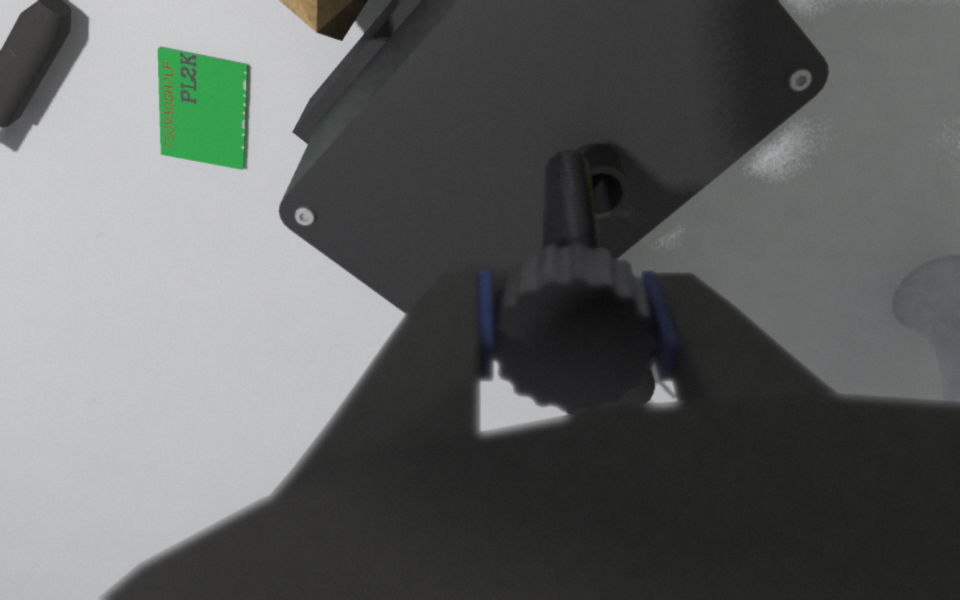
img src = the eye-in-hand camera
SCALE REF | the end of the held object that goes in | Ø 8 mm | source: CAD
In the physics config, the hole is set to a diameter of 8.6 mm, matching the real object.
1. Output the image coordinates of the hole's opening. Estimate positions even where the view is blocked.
(600, 193)

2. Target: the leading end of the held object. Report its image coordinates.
(567, 170)

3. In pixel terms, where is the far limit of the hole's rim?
(604, 212)

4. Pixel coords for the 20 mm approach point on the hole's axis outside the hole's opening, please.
(615, 247)

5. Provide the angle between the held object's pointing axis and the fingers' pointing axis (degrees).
5 deg

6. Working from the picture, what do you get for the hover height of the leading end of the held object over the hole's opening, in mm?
10 mm

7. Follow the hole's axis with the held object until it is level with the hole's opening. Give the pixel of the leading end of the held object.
(562, 146)

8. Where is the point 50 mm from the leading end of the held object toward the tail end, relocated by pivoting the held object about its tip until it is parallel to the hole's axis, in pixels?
(608, 352)

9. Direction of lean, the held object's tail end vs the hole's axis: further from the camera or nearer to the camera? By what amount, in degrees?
Nearer, 3 deg

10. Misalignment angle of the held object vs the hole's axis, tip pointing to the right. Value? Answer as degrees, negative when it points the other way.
4

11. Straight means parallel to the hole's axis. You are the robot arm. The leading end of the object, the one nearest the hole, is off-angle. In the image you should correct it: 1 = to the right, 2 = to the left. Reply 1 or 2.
2

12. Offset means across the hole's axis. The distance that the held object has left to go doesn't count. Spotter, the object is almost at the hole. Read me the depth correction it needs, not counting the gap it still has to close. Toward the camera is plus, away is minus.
-12 mm
